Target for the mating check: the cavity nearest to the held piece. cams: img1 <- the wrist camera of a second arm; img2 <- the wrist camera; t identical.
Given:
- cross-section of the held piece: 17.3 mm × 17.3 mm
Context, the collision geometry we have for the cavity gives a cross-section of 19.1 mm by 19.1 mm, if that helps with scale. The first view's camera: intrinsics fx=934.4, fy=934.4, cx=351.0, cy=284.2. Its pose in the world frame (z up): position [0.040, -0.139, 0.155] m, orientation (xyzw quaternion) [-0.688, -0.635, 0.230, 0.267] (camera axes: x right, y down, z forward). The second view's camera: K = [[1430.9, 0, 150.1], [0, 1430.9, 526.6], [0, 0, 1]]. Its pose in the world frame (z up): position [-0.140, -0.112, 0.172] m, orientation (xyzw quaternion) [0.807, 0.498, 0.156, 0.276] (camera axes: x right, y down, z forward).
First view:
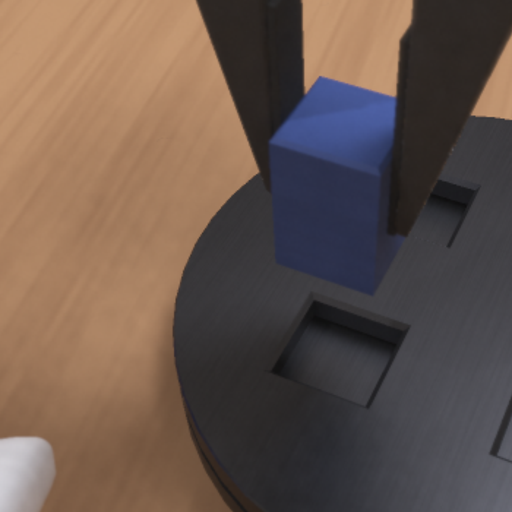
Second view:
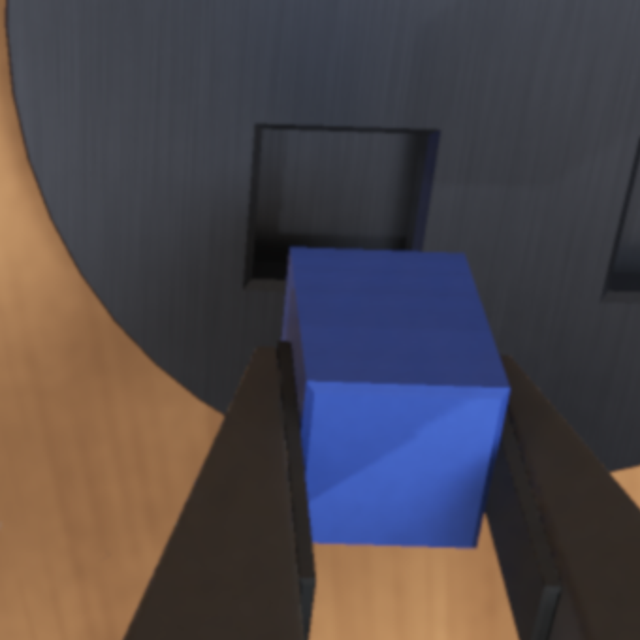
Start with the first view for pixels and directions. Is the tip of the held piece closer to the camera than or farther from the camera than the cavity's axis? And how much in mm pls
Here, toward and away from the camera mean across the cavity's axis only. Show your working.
The first view: tip at [345, 247], cavity at [338, 347]
The second view: tip at [366, 323], cavity at [338, 213]
Let g be the gap along the axis, d the offset away from the first view's camera, and s the offset to the right in the first view
s ≈ 0.7 mm
In the first view it looks 16.7 mm out along the axis: 0.61 g + 0.79 d = 16.7
In the second view it looks 11.6 mm out along the axis: 0.43 g - 0.9 d - 0.11 s = 11.6
Solving: g = 27.3 mm, d = 0.1 mm
Answer: 0.1 mm farther
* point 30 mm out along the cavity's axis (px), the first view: [340, 236]
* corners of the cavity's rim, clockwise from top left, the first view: [314, 296], [403, 327], [365, 403], [270, 367]
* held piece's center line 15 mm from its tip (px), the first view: [346, 180]
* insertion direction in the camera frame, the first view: [-0.02, 0.66, 0.75]
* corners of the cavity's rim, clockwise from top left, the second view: [263, 132], [430, 138], [408, 288], [251, 283]
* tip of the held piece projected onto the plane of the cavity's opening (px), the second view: [343, 210]
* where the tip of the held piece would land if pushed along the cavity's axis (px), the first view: [342, 347]

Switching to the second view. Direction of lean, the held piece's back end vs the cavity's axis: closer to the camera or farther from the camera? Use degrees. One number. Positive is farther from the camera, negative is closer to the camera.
0
